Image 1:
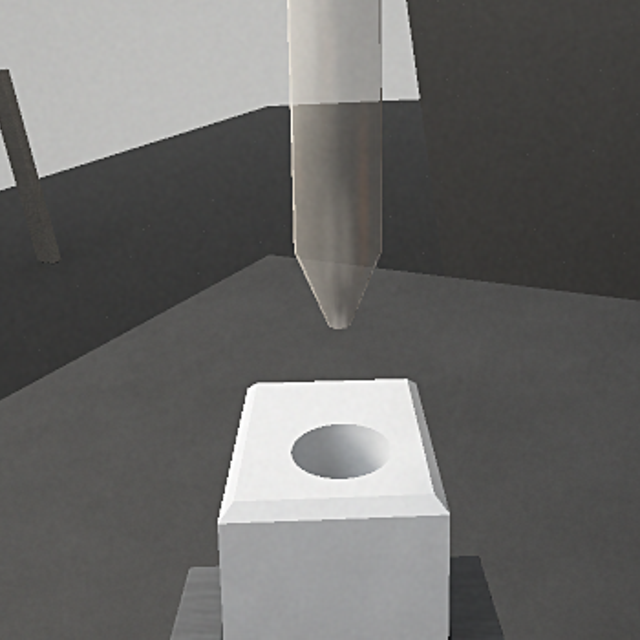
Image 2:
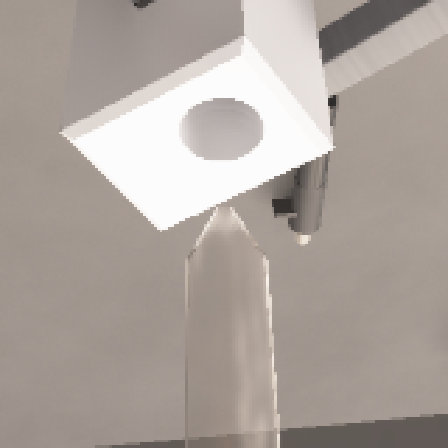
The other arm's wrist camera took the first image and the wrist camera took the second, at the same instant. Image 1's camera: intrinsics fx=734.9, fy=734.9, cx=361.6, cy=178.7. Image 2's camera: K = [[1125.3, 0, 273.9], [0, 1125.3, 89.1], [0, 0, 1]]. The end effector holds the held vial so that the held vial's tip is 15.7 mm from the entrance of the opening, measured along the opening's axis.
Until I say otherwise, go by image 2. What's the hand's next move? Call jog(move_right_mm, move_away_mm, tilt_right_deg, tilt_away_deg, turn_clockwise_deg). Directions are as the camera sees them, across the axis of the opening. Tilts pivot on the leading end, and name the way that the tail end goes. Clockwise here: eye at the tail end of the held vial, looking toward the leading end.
jog(0.0, 0.0, 0, 0, 0)
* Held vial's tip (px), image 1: x=339, y=324
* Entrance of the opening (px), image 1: x=341, y=449
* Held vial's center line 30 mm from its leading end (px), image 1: x=335, y=59
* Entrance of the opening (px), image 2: x=221, y=130
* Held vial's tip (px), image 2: x=224, y=212
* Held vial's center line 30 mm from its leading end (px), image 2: x=231, y=415
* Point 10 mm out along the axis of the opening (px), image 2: x=223, y=181
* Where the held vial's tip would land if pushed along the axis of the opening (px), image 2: x=221, y=130
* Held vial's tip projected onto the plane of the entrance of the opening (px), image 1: x=341, y=449

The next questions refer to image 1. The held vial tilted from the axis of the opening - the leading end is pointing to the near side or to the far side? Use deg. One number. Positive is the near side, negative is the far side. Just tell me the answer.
0
